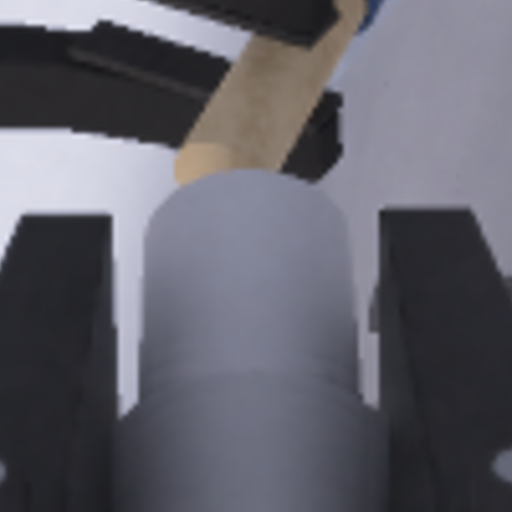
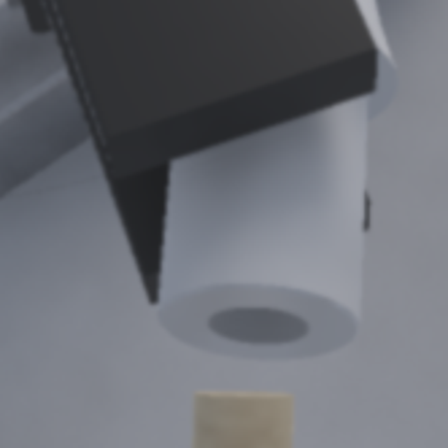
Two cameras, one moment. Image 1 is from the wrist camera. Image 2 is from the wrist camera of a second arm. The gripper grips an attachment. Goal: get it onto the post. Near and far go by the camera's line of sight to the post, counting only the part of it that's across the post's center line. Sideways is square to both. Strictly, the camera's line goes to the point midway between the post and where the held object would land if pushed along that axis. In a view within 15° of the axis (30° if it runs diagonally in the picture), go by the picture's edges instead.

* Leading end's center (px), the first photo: (247, 242)
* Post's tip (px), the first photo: (217, 180)
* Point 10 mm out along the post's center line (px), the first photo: (171, 258)
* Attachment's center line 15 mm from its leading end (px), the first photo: (249, 381)
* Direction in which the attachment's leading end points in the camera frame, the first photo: [-0.01, -0.67, 0.75]
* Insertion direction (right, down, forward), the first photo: [0.37, -0.61, 0.70]
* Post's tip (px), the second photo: (243, 393)
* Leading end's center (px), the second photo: (258, 326)
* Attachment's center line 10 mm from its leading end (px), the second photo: (265, 218)
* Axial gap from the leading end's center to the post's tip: 5 mm
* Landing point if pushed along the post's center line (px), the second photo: (256, 390)
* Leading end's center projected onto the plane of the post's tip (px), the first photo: (270, 201)
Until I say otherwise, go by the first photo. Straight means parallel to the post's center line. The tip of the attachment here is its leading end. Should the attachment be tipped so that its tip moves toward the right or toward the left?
Its tip should move toward the right.
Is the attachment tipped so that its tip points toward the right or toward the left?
Its tip points toward the left.
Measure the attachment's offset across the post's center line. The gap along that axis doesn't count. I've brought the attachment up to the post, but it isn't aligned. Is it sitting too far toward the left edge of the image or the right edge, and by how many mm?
The right edge, 5 mm
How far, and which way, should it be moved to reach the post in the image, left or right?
5 mm left
